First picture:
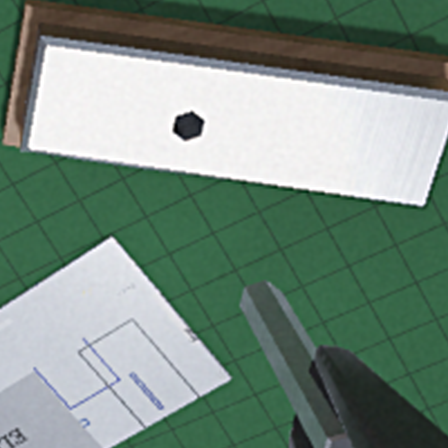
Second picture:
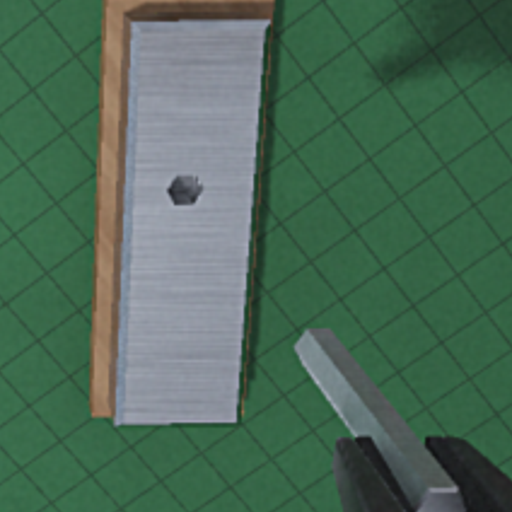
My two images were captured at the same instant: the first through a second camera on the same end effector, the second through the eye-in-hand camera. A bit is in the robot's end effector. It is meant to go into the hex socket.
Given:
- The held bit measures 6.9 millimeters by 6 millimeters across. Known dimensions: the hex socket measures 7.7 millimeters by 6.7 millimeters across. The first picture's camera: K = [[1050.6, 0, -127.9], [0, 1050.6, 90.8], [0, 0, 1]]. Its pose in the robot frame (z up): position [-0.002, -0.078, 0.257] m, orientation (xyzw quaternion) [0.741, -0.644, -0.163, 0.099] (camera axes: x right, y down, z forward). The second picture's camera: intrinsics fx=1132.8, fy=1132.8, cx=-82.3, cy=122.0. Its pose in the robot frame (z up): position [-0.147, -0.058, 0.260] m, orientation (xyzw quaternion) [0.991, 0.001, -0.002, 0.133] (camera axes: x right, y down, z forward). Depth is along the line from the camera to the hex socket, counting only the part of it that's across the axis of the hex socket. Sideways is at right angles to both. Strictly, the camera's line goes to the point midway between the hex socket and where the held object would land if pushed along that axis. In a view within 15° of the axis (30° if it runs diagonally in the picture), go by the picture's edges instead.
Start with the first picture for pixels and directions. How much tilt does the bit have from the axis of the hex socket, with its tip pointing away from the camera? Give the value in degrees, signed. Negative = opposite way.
1
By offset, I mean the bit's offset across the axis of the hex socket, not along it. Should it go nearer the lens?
No
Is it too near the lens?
Yes
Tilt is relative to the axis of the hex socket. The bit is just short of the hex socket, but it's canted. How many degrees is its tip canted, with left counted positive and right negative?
+4°
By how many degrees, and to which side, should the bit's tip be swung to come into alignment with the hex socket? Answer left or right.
4 degrees, right
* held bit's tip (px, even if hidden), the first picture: (259, 297)
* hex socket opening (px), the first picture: (188, 126)
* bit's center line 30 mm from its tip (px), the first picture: (323, 409)
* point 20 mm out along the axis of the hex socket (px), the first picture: (204, 162)
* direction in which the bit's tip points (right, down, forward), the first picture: [0.06, -0.32, 0.95]
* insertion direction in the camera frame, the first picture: [0.11, -0.36, 0.93]
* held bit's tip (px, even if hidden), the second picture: (315, 345)
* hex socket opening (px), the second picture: (185, 190)
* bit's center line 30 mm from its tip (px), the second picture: (405, 463)
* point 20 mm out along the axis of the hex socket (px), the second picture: (208, 223)
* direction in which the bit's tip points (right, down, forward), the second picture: [-0.04, -0.31, 0.95]
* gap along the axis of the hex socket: 76.9 mm
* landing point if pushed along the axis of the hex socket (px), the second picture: (196, 183)
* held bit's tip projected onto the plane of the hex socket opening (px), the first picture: (183, 117)
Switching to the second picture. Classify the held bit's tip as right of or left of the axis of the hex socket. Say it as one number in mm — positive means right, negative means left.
2.1
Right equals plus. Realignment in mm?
-2.1 mm
